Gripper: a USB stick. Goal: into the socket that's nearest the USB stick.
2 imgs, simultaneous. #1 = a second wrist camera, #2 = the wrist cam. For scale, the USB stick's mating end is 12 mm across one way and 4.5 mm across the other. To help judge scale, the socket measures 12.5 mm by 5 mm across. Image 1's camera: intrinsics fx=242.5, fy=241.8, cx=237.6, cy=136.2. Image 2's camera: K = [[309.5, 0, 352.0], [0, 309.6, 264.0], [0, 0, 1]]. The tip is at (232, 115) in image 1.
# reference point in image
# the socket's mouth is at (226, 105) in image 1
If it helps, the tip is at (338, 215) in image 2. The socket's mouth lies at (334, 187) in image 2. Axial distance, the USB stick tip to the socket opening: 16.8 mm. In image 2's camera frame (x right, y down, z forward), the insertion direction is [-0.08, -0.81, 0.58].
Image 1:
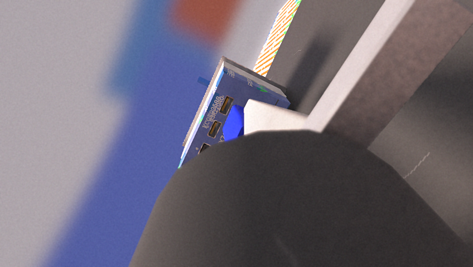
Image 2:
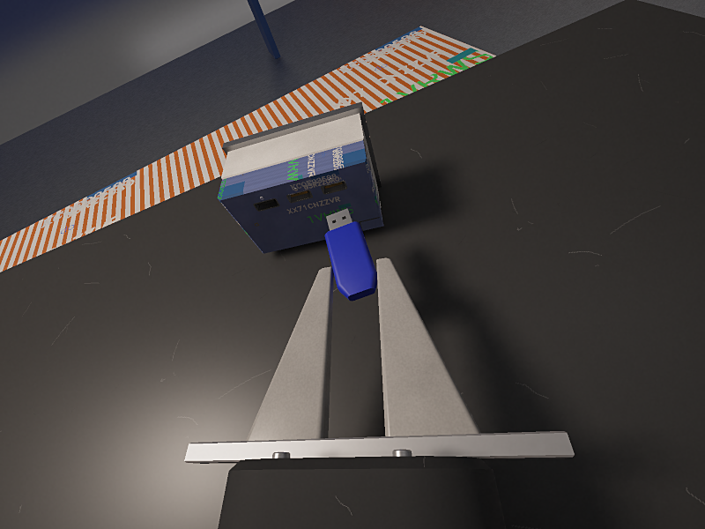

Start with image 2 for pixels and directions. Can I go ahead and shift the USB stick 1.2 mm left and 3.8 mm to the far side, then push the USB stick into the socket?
No. That move goes the wrong way. Tilt the USB stick's back end 9° left, pivoting on its tip. Shift the USB stick 1.2 mm left and 3.8 mm to the near side. Then push it straight in.
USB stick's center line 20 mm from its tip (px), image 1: (235, 123)
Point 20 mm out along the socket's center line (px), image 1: (226, 115)
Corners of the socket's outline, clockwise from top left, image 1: (226, 95), (233, 99), (225, 114), (219, 111)
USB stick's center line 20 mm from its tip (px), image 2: (346, 243)
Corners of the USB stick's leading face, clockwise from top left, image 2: (325, 216), (347, 207), (350, 213), (328, 221)
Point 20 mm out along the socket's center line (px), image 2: (335, 214)
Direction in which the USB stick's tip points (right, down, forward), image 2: [-0.23, -0.77, 0.59]
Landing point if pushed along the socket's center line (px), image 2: (336, 192)
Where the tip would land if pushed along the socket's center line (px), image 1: (231, 107)

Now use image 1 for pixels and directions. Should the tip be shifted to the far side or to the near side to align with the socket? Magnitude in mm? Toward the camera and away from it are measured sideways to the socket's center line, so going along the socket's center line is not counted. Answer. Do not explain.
1.6 mm to the near side

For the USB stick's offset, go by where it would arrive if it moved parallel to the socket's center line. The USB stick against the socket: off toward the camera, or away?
away
